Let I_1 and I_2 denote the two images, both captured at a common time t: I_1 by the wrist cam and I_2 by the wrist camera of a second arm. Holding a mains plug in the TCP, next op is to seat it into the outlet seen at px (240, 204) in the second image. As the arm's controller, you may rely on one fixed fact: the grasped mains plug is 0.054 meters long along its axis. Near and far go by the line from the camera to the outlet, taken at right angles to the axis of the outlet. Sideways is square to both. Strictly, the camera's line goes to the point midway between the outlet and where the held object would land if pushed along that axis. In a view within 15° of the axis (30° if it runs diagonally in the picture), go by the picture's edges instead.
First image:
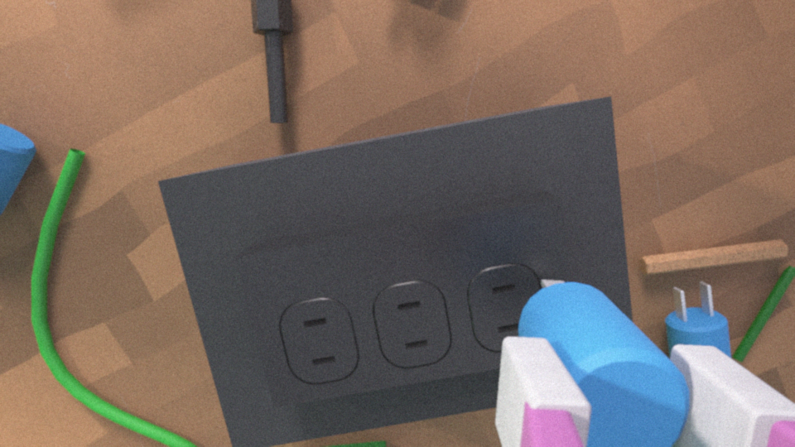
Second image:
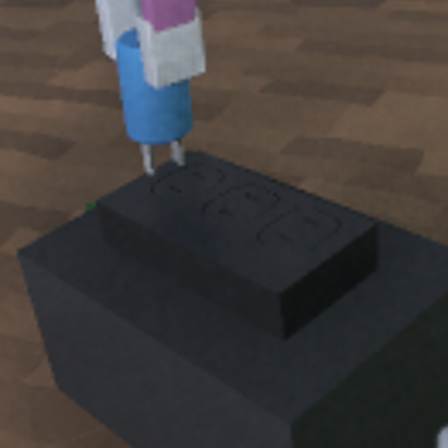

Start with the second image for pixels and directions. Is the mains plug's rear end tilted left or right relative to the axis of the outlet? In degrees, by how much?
right, 3.2°
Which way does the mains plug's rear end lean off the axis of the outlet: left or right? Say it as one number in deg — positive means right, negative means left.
3.2
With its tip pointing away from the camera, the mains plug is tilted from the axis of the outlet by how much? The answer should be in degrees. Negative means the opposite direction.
2.1
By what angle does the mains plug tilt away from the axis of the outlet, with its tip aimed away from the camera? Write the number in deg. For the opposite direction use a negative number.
2.1
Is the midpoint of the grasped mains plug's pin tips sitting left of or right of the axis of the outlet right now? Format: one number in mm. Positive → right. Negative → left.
-26.3
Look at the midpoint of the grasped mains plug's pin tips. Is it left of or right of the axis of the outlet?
left
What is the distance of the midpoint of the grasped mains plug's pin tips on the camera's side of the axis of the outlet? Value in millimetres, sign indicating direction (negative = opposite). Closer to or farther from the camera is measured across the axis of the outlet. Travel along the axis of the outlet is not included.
-31.4
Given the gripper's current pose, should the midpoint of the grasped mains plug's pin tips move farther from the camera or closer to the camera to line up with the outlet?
closer
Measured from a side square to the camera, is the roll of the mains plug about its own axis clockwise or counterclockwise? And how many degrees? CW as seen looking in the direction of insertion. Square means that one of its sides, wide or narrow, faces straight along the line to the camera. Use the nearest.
Can't tell exactly from this view: probably between 3.0° counterclockwise and 43.0° counterclockwise. I'd look again from closer, or from another side.
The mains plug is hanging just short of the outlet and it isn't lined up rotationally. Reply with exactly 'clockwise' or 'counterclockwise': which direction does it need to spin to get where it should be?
counterclockwise
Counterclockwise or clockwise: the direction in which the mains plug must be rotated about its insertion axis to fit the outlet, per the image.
counterclockwise
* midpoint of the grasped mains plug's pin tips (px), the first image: [549, 302]
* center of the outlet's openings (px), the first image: [412, 325]
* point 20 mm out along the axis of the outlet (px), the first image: [415, 355]
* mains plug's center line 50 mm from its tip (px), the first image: [615, 401]
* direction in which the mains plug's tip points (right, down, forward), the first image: [0.05, -0.22, 0.97]
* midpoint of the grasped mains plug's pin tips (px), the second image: [164, 167]
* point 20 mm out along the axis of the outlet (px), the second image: [233, 156]
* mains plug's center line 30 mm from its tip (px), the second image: [156, 98]
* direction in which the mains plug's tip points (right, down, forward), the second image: [0.07, 0.83, 0.56]
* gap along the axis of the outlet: 3.4 mm
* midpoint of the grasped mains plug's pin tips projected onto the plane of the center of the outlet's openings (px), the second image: [165, 174]
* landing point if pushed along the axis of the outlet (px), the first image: [545, 298]
